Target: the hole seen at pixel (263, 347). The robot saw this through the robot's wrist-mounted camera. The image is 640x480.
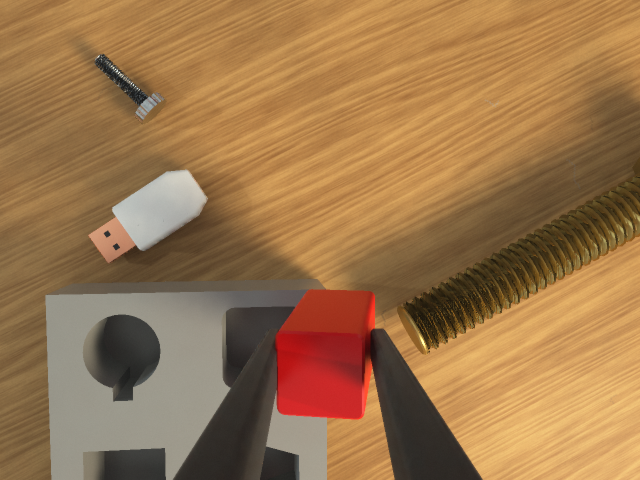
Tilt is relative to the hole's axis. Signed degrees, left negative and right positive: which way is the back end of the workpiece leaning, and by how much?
-15°

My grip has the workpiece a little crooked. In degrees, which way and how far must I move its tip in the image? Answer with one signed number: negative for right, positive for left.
15°

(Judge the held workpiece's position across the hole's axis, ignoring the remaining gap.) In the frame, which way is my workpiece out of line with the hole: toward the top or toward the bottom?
top

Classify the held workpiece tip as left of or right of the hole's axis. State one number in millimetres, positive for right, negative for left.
+23.9

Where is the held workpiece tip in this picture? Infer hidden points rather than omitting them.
(340, 323)

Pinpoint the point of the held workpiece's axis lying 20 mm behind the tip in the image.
(331, 344)

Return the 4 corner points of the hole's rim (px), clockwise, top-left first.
(221, 307), (304, 305), (304, 386), (222, 389)

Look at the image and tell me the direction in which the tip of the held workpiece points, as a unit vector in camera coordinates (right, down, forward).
[0.16, -0.15, 0.98]

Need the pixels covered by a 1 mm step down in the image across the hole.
3.1

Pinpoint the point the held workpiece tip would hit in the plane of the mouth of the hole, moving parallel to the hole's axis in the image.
(337, 319)

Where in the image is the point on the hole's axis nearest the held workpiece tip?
(263, 352)
